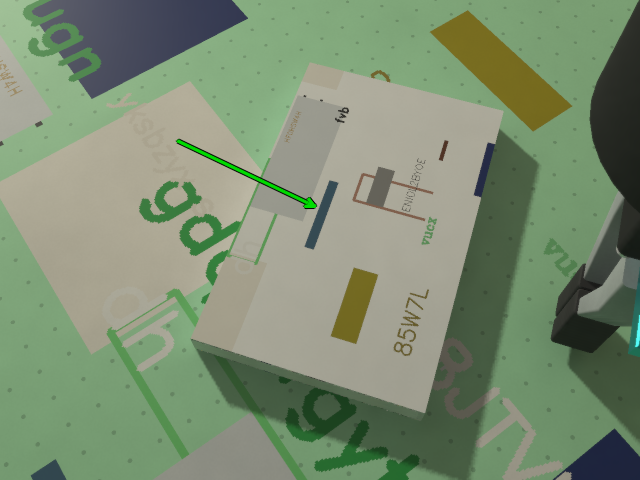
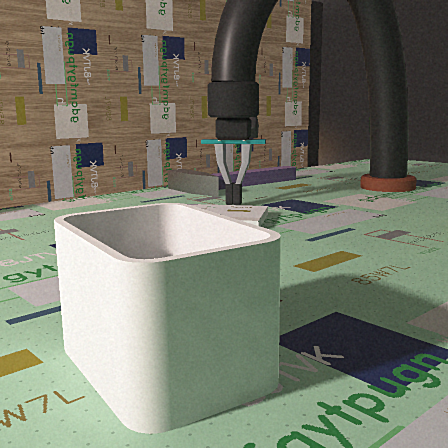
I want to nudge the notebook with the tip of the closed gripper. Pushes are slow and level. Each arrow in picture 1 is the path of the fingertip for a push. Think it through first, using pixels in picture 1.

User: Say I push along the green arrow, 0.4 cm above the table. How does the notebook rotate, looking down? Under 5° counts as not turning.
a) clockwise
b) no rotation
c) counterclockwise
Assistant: Center of mass: (359, 222)
Path: (178, 141) to (314, 206)
Looking along the push, its line passes 0.1 cm right of the center of mass.
That leaves almost no lever to turn it.
Answer: b
